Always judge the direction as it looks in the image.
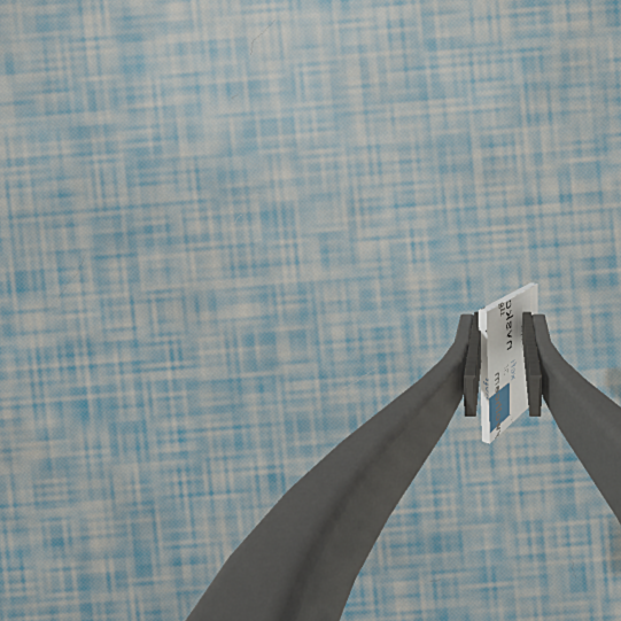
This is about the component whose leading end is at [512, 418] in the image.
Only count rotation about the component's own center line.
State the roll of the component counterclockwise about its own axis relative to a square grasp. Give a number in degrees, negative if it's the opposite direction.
-32

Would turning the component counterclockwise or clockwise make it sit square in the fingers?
counterclockwise
